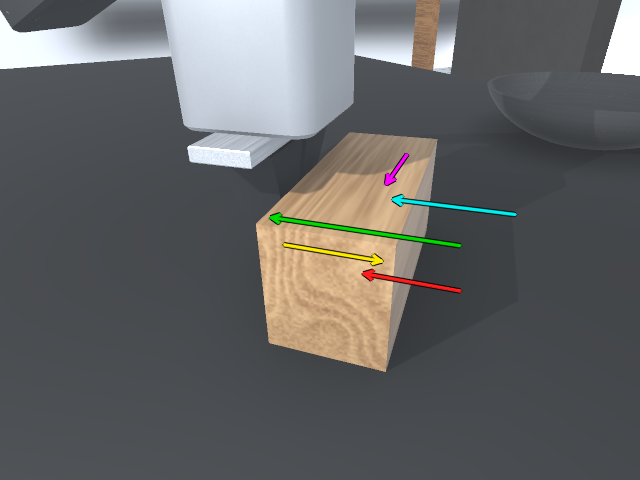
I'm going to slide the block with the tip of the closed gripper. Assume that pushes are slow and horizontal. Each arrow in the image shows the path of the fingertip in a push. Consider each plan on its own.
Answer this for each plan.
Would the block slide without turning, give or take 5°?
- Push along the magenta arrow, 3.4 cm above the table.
Yes
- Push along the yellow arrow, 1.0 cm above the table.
Yes
